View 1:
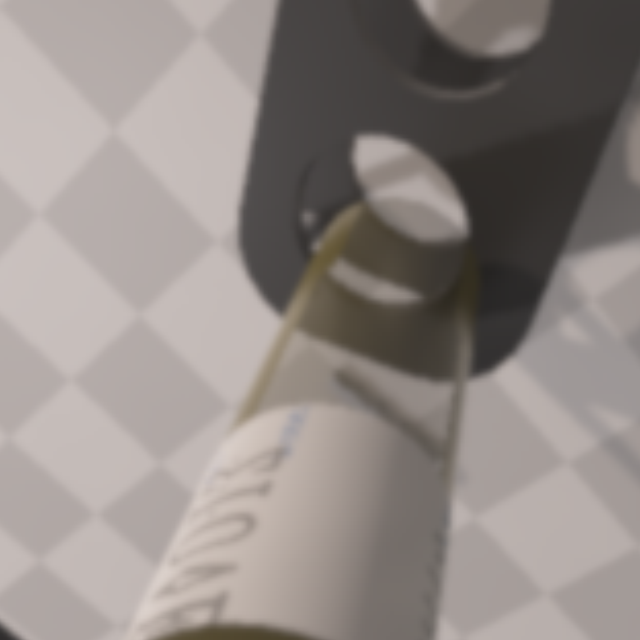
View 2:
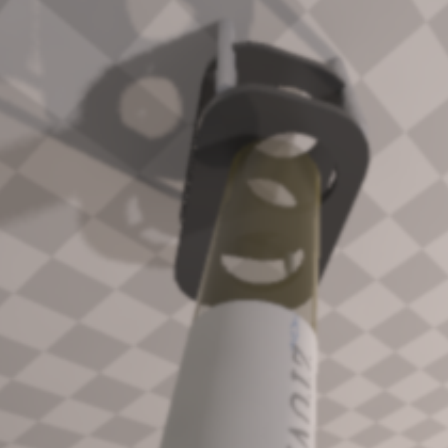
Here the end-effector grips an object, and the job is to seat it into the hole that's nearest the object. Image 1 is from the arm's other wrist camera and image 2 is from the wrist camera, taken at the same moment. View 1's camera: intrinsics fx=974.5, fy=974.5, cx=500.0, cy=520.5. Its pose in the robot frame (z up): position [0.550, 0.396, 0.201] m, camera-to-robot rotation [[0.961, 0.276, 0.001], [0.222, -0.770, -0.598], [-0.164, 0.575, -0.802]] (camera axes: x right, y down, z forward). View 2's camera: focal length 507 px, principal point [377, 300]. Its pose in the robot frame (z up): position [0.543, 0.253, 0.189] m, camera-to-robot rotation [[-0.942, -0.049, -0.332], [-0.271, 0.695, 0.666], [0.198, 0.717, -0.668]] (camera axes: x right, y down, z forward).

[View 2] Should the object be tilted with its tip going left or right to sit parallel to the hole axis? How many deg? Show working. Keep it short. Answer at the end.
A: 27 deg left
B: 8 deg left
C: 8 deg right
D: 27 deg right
Tip at [275, 177]
50 mm back along its center line: [259, 304]
If it were straight, that would be at [290, 305]
The difference has a component of 30.8 px left
At about 4.7 px/mm, that's 30.8 / 4.7 = 6.6 mm
Its back end leans asin(6.6 / 50) = 8° that way, so its tip points right
=> B
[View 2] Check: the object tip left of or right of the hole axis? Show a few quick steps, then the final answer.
Tip at [275, 177], hole at [291, 176]
Gap along the axis ≈ 7.2 mm
Pushed straight in, it lands at [274, 164]
Its miss has a component of 15.5 px left
Scale that way ≈ 3.4 px/mm
Offset = 15.5 / 3.4 = 4.6 mm
=> Left
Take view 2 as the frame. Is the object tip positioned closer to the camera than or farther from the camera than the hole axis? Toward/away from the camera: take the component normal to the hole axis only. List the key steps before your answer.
View 2: tip at [275, 177], hole at [291, 176]
View 1: tip at [398, 276], hole at [379, 229]
Let g be the gap along the axis, d the offset away from view 2's camera, and s the offset to the right in view 2
s ≈ -4.6 mm
In view 2 it looks -0.2 mm out along the axis: 0.54 g + 0.84 d + 0.02 s = -0.2
In view 1 it looks 3.5 mm out along the axis: 0.42 g - 0.67 d + 0.61 s = 3.5
Solving: g = 7.3 mm, d = -4.8 mm
=> Closer
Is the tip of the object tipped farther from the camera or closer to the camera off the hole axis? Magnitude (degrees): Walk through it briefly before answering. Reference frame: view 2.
Tip at [275, 177]
50 mm back along its center line: [259, 304]
If it were straight, that would be at [290, 305]
The difference has a component of 3.4 px closer to the camera
At about 3.18 px/mm, that's 3.4 / 3.18 = 1.1 mm
Its back end leans asin(1.1 / 50) = 1° that way, so its tip points farther from the camera
=> Farther, 1 deg
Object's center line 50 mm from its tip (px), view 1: [347, 452]
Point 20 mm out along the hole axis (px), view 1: [341, 277]
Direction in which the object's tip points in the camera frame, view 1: [0.03, -0.60, 0.80]
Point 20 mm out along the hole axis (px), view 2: [297, 216]
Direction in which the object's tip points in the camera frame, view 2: [-0.07, -0.71, 0.70]
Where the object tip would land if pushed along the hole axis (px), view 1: [409, 259]
